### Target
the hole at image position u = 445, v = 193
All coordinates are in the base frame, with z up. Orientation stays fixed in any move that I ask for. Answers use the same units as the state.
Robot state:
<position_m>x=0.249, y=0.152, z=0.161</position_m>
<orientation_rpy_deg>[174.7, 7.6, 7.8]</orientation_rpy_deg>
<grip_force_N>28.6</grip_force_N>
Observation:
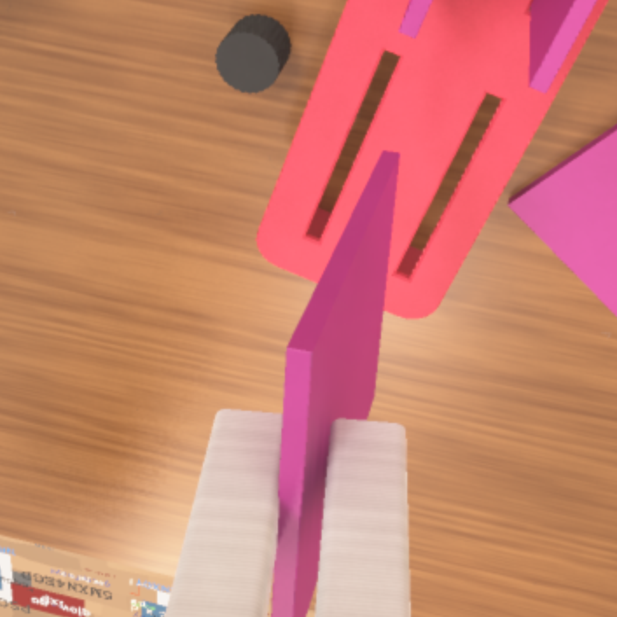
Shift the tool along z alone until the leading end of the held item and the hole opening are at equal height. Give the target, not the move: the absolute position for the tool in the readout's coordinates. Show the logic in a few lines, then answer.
Now at x=0.249, y=0.152, z=0.161
Move by x=0.000, y=0.000, z=-0.047
x: 0.249 + 0.000 = 0.249
y: 0.152 + 0.000 = 0.152
z: 0.161 - 0.047 = 0.114
Answer: x=0.249, y=0.152, z=0.114
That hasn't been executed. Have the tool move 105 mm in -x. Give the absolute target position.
x=0.144, y=0.152, z=0.161
